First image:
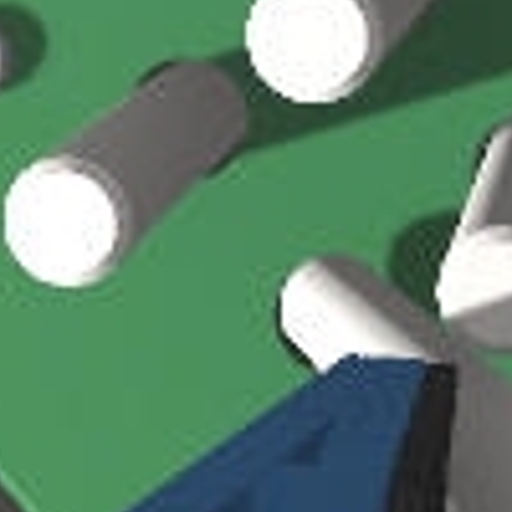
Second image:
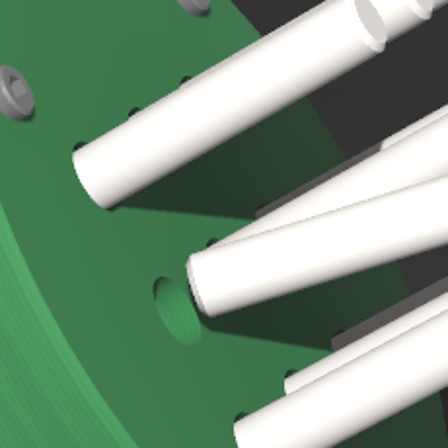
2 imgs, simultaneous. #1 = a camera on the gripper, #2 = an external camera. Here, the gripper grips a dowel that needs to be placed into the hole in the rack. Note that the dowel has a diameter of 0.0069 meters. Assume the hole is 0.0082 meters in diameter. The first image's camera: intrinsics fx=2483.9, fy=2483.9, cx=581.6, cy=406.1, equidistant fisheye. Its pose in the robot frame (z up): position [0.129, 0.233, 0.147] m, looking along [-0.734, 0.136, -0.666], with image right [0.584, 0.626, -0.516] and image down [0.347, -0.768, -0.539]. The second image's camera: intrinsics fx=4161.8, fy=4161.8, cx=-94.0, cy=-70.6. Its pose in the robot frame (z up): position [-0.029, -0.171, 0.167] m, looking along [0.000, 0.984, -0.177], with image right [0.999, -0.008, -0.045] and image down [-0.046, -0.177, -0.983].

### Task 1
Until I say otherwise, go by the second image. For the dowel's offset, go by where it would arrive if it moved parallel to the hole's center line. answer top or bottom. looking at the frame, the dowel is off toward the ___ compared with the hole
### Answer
top
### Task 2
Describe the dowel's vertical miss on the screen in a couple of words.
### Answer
Too far up
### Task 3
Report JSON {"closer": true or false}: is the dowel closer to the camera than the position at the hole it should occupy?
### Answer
{"closer": false}
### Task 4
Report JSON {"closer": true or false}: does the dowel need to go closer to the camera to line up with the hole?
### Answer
{"closer": true}
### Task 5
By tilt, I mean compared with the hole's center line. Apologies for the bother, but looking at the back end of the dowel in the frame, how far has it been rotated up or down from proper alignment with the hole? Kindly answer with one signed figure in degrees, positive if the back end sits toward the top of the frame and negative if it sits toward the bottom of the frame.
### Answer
-12°
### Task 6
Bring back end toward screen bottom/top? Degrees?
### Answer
Toward screen top, 12°
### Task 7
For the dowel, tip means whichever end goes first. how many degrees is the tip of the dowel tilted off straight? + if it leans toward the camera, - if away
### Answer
+18°
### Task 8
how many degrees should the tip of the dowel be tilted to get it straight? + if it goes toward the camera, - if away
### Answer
-18°
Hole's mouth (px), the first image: (335, 317)
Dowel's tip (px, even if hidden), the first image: (330, 303)
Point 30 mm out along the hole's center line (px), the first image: (268, 443)
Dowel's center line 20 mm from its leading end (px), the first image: (414, 379)
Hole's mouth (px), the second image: (177, 312)
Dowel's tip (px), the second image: (194, 287)
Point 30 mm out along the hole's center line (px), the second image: (411, 182)
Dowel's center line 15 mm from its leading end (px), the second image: (332, 245)
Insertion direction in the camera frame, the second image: [-0.76, 0.48, 0.44]
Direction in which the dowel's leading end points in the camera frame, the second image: [-0.94, 0.31, 0.16]
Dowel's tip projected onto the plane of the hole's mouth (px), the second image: (174, 299)
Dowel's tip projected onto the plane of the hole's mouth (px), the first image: (335, 294)
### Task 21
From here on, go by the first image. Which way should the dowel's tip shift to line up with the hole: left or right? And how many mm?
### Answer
0.0 mm
